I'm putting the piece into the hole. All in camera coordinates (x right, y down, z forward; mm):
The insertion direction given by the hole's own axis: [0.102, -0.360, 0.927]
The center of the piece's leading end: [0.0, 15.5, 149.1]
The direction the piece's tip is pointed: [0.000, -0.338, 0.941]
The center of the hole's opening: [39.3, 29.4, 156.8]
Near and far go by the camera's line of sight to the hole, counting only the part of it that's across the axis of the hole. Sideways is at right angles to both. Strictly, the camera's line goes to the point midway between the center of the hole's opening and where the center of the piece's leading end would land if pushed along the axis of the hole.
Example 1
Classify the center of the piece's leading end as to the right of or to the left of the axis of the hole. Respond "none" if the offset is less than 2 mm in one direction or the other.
left

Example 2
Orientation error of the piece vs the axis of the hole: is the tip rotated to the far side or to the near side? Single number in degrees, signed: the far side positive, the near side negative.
1

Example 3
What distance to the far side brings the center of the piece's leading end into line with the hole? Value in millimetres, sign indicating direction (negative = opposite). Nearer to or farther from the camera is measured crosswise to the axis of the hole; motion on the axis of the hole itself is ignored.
18.7

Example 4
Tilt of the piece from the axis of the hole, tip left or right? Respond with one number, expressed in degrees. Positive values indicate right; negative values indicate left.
-6
